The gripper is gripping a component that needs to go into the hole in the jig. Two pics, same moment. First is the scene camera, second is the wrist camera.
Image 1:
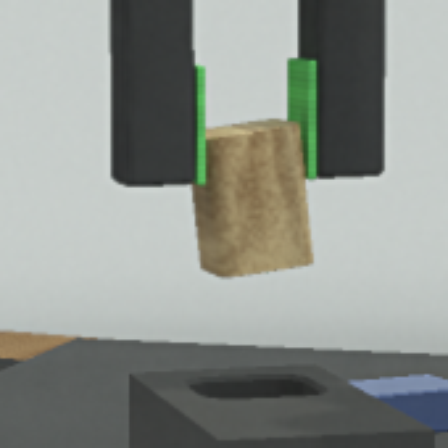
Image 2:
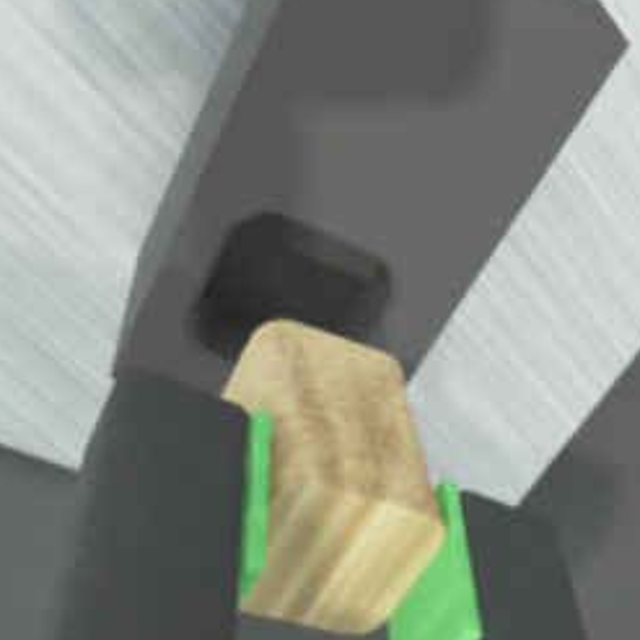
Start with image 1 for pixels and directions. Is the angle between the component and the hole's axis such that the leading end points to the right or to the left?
Right
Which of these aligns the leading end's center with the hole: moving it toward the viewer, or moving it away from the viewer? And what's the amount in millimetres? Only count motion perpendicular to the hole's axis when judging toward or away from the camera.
3 mm away
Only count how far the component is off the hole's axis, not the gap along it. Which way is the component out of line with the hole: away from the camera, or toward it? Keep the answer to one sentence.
It is out of line toward the camera.
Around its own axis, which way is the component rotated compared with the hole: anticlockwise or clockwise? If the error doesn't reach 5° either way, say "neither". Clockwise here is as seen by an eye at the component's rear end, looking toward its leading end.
neither
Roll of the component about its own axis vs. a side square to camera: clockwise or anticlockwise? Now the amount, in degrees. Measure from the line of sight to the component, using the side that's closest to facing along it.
15° anticlockwise
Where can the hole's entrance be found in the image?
(254, 386)
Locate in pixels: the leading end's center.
(256, 265)
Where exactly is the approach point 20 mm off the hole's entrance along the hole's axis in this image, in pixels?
(254, 284)
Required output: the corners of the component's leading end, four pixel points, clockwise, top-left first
(196, 267), (289, 252), (318, 264), (222, 279)
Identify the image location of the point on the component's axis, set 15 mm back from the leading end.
(248, 188)
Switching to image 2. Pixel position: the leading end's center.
(305, 398)
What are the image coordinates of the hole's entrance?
(291, 310)
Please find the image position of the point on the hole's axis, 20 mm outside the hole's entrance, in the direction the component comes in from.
(290, 396)
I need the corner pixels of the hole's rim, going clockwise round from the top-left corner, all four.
(247, 202), (408, 275), (330, 404), (177, 344)
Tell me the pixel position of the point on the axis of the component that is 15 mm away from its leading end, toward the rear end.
(319, 485)
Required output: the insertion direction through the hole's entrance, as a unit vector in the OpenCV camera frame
[-0.05, -0.64, 0.77]
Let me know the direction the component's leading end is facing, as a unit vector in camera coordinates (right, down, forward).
[-0.14, -0.67, 0.73]
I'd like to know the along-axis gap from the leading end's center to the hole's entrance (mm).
24
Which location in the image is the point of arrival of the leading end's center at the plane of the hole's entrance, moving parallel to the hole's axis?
(305, 293)
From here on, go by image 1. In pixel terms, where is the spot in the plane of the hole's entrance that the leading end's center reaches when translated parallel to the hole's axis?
(256, 389)
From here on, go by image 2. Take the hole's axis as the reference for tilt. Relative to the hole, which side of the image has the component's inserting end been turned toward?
Left
